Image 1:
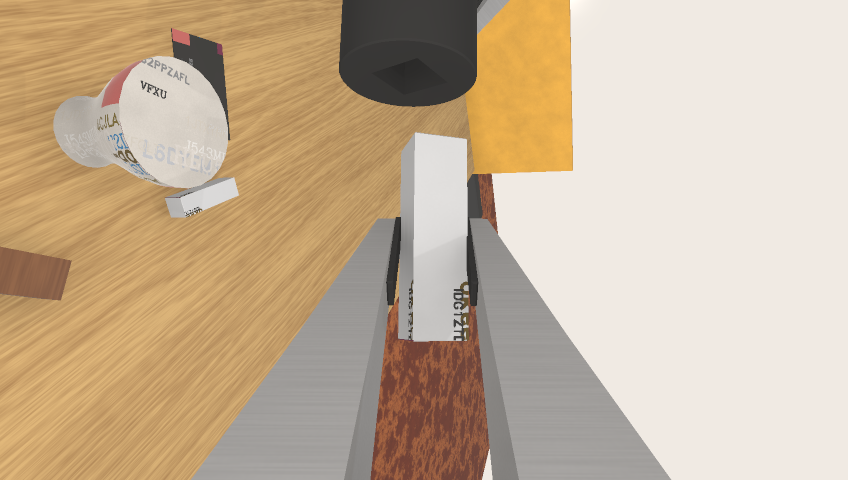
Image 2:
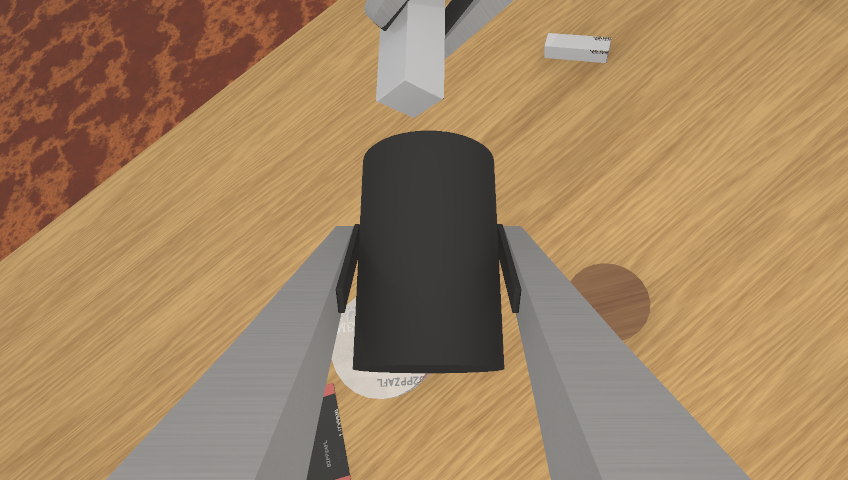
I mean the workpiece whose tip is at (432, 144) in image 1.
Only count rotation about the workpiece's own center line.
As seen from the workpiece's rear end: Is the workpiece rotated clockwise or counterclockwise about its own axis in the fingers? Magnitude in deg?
clockwise, 18°

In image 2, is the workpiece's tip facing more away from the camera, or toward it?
toward

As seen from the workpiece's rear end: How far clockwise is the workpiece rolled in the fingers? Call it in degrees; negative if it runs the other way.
18

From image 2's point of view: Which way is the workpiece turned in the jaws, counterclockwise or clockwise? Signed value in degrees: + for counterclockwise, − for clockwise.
18
